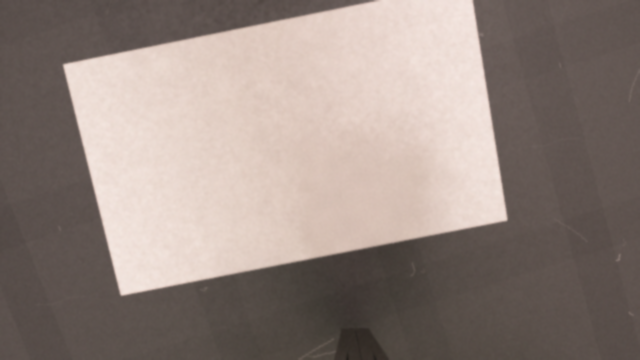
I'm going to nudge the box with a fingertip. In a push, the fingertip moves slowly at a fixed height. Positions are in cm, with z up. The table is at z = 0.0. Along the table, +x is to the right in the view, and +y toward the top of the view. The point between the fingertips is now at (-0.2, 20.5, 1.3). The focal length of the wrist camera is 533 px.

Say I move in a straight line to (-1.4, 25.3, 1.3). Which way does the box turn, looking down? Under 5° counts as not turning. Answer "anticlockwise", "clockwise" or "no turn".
no turn

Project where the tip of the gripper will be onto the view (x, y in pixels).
(314, 192)

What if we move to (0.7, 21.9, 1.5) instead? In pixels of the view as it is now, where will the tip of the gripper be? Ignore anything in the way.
(385, 308)

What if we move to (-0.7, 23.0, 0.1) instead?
(337, 259)

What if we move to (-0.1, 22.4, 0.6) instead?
(356, 281)

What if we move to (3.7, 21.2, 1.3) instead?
(487, 328)
